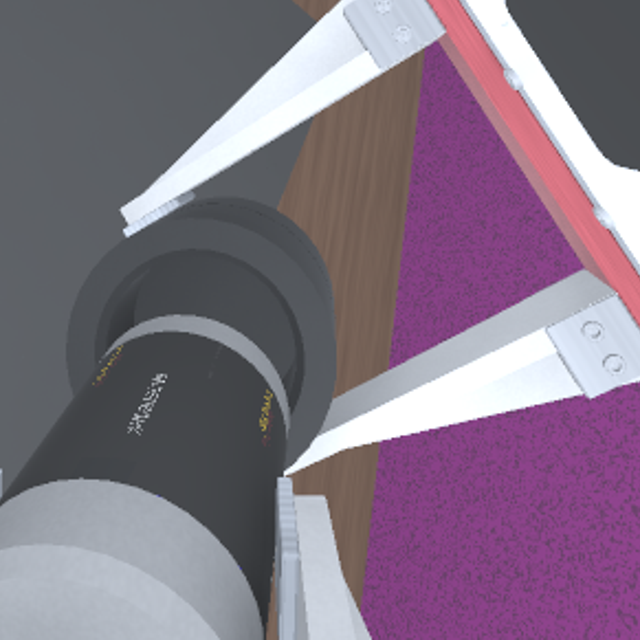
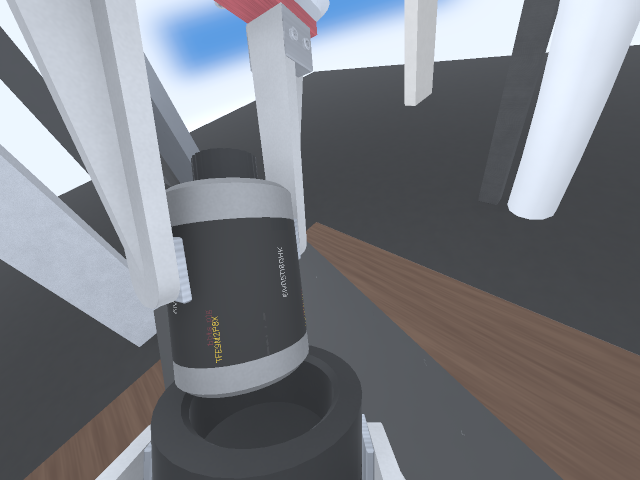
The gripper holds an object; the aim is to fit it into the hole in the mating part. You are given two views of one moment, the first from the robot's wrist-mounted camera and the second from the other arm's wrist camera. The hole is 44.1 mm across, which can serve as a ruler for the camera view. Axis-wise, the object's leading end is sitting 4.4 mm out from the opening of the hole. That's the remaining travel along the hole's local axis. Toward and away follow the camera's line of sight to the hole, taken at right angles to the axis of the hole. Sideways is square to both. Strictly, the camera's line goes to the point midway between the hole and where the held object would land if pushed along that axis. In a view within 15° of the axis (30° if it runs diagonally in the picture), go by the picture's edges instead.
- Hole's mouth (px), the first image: (197, 356)
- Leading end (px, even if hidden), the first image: (191, 404)
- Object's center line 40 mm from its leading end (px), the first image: (124, 577)
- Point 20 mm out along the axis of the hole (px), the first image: (173, 400)
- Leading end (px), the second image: (247, 364)
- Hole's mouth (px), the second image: (265, 385)
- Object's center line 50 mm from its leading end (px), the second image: (231, 218)
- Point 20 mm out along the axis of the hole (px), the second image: (264, 324)
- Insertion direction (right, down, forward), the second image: [0.00, 1.00, 0.05]
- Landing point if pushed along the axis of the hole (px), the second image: (247, 376)
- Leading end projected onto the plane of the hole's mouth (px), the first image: (195, 394)
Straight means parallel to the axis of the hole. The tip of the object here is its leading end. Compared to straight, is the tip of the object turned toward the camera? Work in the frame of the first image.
Yes
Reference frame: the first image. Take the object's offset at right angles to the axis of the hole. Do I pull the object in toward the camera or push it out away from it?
Pull it in toward the camera, 8 mm.
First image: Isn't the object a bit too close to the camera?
No
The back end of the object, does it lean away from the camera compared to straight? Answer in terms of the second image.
Yes
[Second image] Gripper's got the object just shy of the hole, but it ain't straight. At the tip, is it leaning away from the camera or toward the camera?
Toward
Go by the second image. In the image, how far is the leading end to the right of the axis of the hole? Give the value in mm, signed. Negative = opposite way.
-6
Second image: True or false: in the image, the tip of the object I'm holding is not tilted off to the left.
True
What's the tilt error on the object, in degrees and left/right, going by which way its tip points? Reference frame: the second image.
5.3° right
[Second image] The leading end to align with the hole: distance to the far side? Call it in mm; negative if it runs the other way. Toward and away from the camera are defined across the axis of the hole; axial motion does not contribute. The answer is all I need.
-6
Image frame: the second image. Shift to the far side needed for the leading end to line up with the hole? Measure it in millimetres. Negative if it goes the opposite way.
-6
